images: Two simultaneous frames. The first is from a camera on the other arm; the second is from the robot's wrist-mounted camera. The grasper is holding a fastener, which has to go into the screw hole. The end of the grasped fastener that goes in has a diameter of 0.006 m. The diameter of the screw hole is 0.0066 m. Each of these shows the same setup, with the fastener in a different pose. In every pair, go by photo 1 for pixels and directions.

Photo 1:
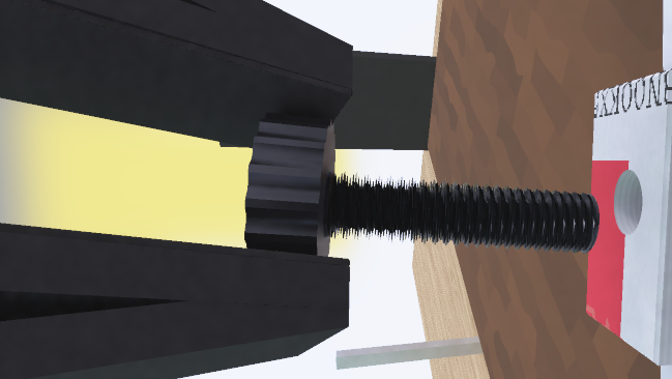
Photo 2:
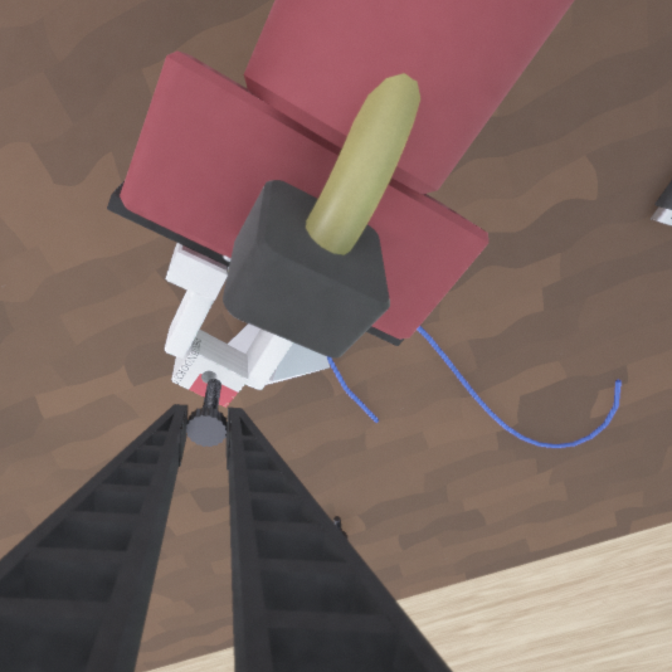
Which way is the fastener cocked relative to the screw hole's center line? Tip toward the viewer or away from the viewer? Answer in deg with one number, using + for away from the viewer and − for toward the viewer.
0
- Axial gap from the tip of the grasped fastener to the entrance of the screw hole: 4.6 mm

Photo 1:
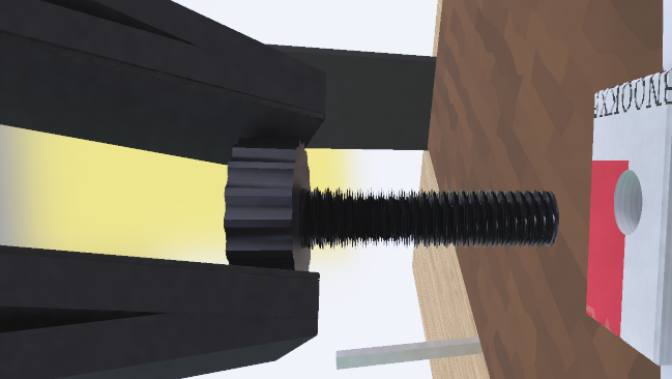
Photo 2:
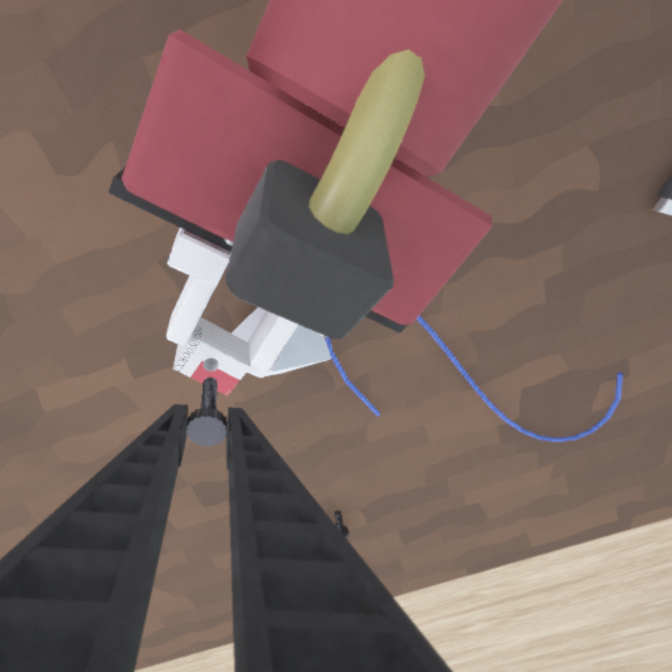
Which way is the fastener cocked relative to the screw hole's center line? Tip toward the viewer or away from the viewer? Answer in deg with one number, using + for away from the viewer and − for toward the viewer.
0
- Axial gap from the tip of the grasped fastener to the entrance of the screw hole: 7.0 mm

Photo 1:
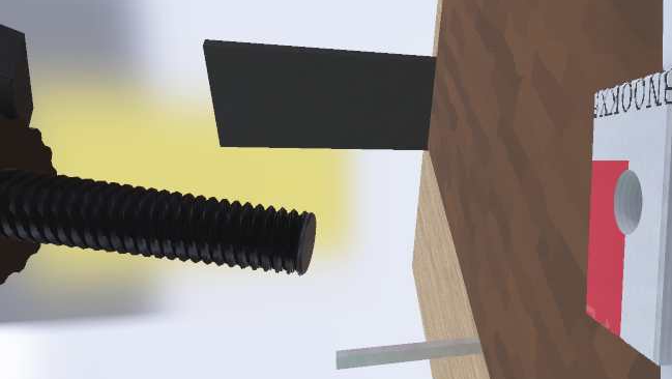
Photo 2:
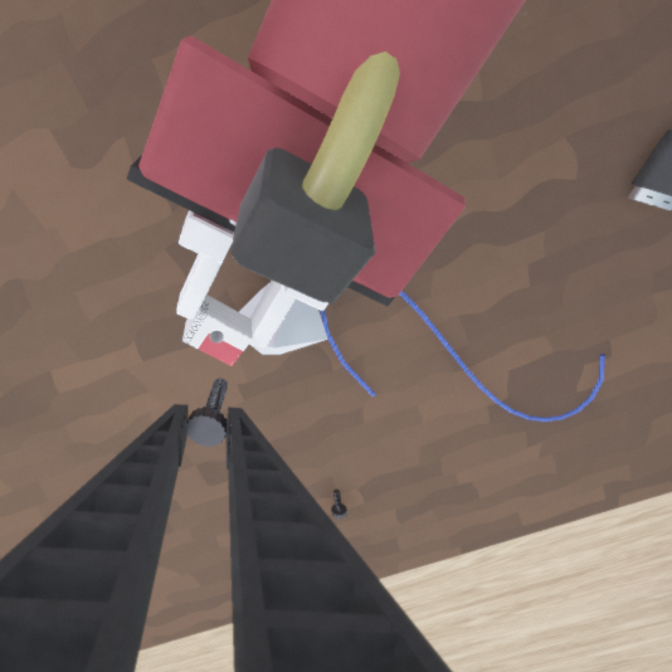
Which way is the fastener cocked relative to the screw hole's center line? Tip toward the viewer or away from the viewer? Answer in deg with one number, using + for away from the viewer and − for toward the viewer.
-4
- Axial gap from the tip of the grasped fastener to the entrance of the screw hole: 30.3 mm
